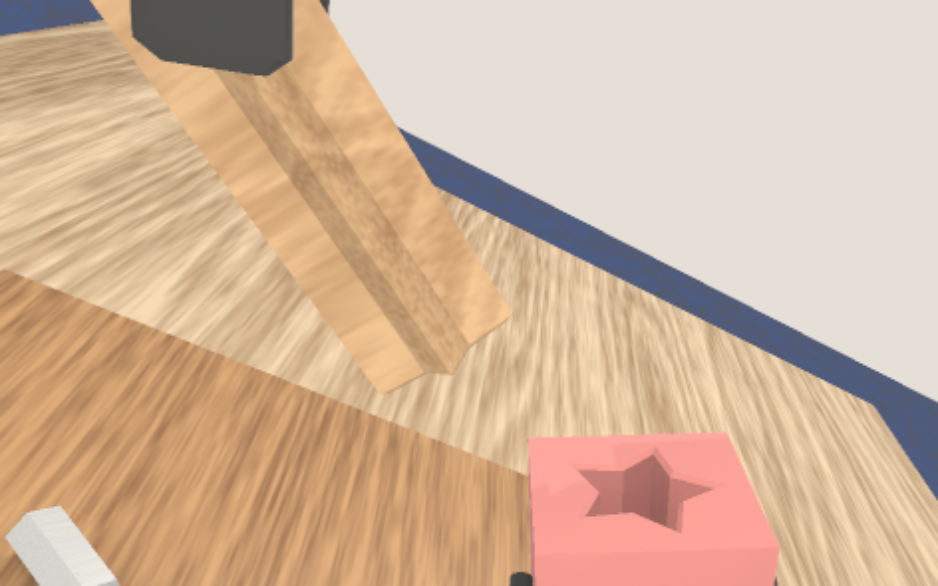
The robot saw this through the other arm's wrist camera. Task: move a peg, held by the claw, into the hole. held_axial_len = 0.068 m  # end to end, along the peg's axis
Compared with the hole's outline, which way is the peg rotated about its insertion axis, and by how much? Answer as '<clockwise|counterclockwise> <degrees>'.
clockwise 9
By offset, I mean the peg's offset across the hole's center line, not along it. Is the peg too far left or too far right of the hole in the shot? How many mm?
Left, 29.6 mm
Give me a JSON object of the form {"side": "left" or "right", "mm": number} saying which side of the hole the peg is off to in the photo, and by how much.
{"side": "left", "mm": 29.6}
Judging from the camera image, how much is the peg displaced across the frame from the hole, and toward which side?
29.6 mm toward the left
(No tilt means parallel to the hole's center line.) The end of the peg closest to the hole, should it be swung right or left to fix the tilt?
It should be swung left.
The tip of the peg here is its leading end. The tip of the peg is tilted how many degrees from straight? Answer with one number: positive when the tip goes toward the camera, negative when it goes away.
-2°
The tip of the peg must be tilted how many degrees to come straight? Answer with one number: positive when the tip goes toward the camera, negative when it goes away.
+2°
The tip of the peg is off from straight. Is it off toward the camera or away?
away
